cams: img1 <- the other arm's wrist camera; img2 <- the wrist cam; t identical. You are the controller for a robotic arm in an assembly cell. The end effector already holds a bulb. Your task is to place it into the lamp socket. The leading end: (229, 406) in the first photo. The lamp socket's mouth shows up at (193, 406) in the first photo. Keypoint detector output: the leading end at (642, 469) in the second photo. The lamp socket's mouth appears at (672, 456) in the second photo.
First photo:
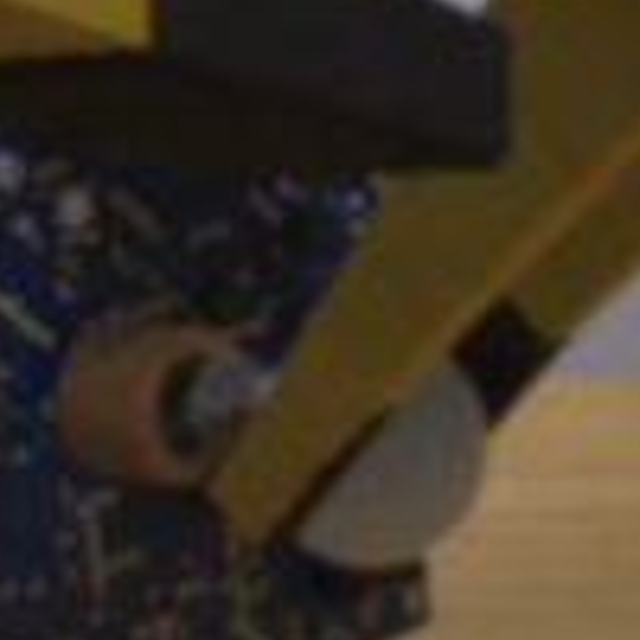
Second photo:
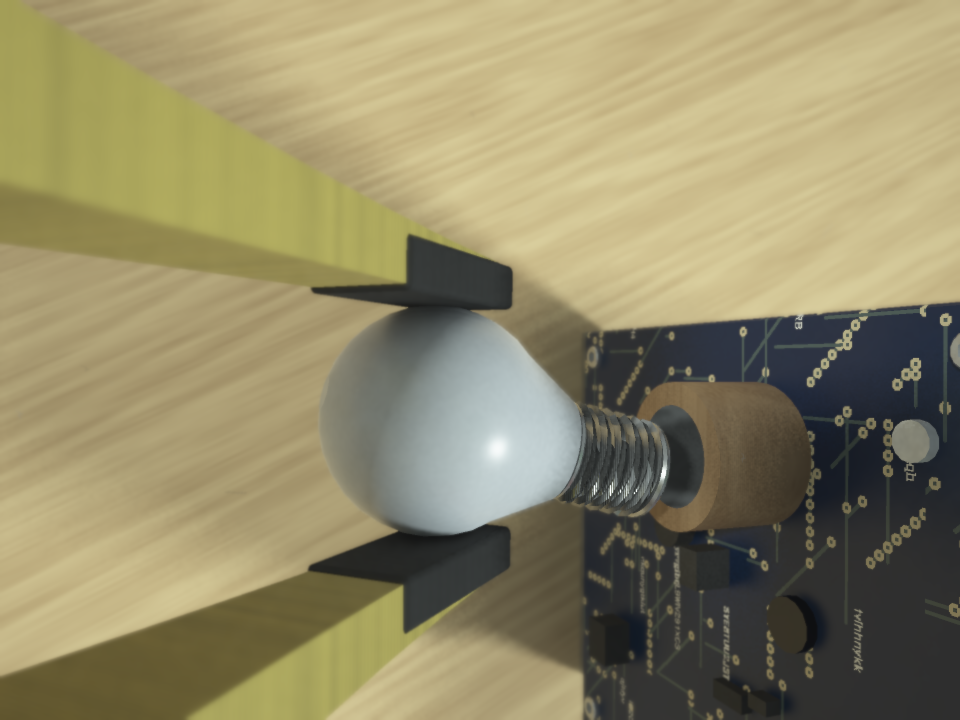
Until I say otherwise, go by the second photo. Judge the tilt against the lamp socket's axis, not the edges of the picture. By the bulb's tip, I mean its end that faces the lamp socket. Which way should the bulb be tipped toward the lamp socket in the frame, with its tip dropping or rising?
rising

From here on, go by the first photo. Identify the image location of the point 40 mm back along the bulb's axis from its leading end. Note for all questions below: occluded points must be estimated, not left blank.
(414, 460)

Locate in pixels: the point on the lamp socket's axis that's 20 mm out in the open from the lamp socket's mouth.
(307, 421)

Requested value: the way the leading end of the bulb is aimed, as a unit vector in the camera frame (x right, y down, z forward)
[-0.60, -0.17, 0.78]

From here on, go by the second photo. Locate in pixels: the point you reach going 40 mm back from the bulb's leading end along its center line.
(367, 402)

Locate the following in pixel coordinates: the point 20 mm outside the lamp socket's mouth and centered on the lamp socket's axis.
(544, 461)

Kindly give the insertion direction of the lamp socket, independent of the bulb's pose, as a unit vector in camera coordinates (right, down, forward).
[0.94, 0.01, 0.35]

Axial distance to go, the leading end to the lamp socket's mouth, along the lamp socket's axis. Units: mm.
5 mm

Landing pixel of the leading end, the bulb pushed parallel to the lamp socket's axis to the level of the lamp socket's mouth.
(672, 468)

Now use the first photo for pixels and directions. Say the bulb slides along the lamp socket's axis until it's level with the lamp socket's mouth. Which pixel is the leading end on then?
(202, 403)
